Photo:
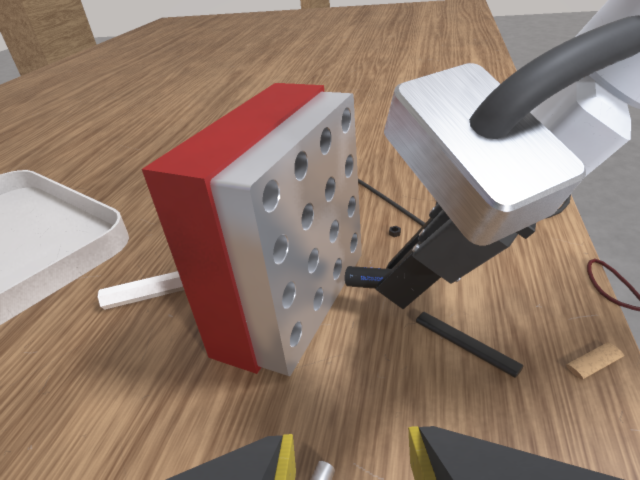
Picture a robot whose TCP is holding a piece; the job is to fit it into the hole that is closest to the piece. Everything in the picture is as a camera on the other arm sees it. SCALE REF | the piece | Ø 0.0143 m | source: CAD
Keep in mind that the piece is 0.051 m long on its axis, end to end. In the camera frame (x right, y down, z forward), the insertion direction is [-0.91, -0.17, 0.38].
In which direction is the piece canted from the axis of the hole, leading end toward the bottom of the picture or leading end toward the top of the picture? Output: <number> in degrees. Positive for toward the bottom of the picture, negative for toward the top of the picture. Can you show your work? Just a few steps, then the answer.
Leading end at (347, 276)
20 mm back along its center line: (375, 278)
If it were straight, that would be at (374, 282)
The difference has a component of 3.8 px toward the top of the picture
At about 1.46 px/mm, that's 3.8 / 1.46 = 2.6 mm
Its back end leans asin(2.6 / 20) = 7° that way, so its leading end points toward the bottom of the picture
So: 7
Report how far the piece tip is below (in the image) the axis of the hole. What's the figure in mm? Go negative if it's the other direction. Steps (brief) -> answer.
Leading end at (347, 276), hole at (337, 268)
Gap along the axis ≈ 9.4 mm
Pushed straight in, it lands at (335, 273)
Its miss has a component of 5.0 px toward the bottom of the picture
Scale that way ≈ 1.4 px/mm
Offset = 5.0 / 1.4 = 3.6 mm
So: 3.6
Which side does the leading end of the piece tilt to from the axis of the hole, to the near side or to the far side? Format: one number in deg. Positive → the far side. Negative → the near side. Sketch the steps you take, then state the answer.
If it were straight, the piece would be seen about 72° from end-on
It's seen about 69° from end-on
Its back end leans 72 - 69 = 3° to the near side, so its leading end points to the far side
So: 3
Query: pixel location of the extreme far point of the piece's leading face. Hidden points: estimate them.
(351, 276)
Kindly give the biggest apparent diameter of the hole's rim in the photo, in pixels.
21
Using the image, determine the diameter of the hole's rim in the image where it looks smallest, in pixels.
7
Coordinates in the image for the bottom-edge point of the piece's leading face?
(347, 286)
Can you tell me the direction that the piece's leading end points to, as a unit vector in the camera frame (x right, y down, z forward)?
[-0.91, -0.03, 0.41]
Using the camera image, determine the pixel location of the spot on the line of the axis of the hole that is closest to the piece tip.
(349, 271)
